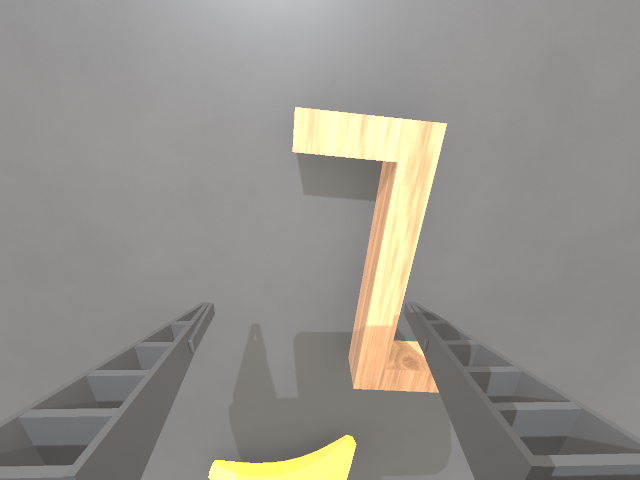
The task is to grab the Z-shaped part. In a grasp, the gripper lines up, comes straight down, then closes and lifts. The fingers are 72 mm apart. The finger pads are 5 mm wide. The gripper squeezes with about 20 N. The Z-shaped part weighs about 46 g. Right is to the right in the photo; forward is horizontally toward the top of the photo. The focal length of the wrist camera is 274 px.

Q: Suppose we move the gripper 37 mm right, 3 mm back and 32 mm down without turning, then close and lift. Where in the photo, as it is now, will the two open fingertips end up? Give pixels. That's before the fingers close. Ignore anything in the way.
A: (313, 273) and (457, 273)

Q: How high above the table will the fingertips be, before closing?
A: 13 mm

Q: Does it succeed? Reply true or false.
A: true
